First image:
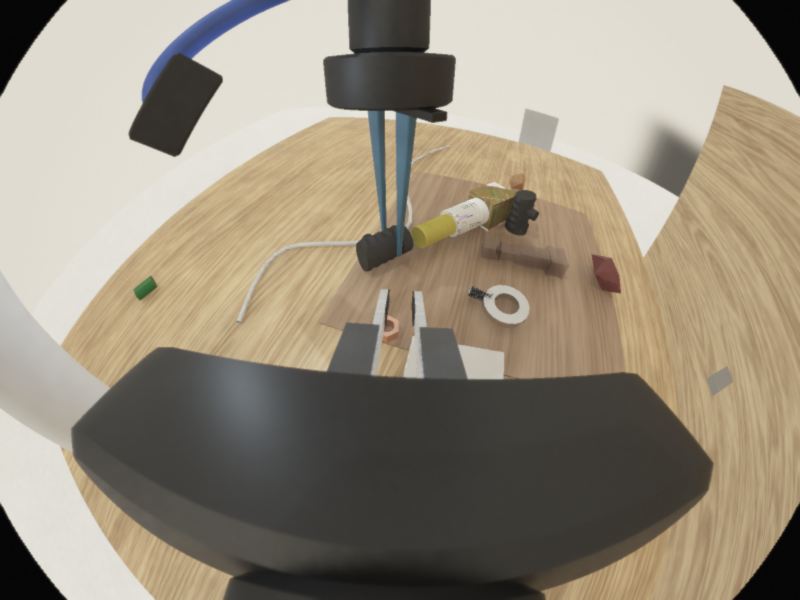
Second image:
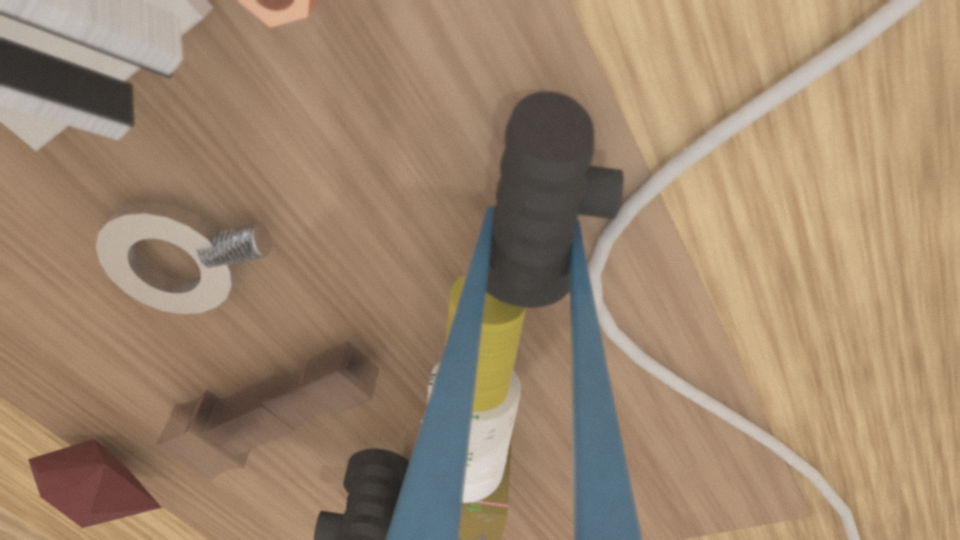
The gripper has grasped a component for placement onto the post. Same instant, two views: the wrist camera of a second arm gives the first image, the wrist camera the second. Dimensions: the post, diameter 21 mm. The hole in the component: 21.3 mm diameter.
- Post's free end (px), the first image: (419, 237)
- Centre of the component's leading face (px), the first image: (404, 237)
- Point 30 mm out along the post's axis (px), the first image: (391, 250)
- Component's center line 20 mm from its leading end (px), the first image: (386, 245)
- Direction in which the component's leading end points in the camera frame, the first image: [0.80, -0.46, 0.38]
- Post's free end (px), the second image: (488, 296)
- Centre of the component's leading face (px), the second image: (523, 272)
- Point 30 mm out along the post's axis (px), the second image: (502, 209)
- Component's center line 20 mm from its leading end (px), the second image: (535, 212)
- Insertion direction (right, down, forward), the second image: [-0.10, 0.74, 0.67]
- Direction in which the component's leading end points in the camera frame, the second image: [-0.10, 0.74, 0.67]
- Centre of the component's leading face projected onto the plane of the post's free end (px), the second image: (517, 300)
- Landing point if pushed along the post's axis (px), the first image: (413, 233)
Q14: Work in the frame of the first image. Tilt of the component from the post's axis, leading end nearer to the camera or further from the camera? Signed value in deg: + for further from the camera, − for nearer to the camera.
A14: 0
